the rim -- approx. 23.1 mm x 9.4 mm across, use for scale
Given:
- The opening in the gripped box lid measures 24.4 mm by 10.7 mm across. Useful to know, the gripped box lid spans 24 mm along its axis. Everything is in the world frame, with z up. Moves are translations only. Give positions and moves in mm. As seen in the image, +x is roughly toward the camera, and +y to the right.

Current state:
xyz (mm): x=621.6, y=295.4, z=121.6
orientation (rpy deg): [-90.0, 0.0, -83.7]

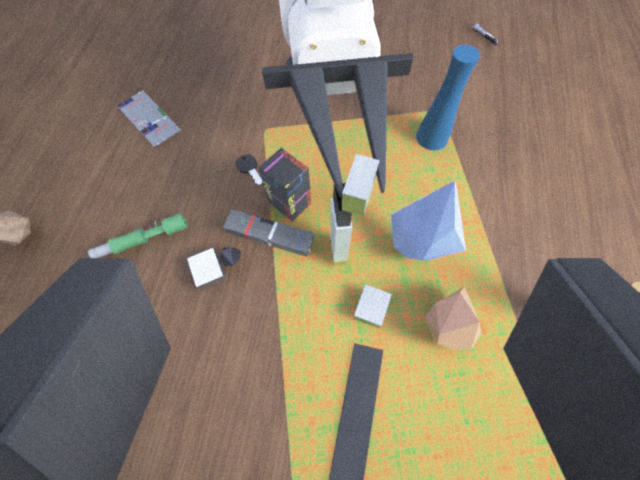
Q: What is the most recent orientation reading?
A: [-90.0, 0.0, -83.7]
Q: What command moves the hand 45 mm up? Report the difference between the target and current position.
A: x=0.0, y=0.0, z=45.0
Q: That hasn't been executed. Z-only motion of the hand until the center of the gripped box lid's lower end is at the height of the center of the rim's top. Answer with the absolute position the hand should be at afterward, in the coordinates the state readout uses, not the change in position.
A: x=621.6, y=295.4, z=118.2
